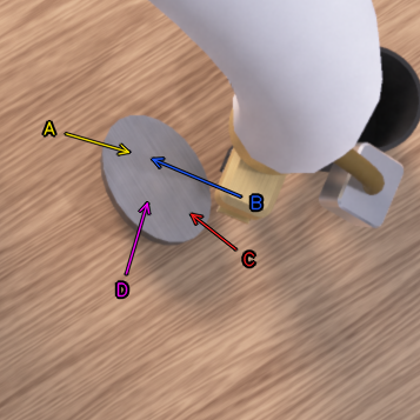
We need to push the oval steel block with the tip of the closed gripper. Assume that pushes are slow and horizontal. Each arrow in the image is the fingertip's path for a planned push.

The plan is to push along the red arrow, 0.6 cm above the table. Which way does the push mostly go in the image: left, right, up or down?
left

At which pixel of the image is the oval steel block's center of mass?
(154, 181)

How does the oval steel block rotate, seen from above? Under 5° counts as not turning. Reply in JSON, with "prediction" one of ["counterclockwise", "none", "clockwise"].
{"prediction": "none"}
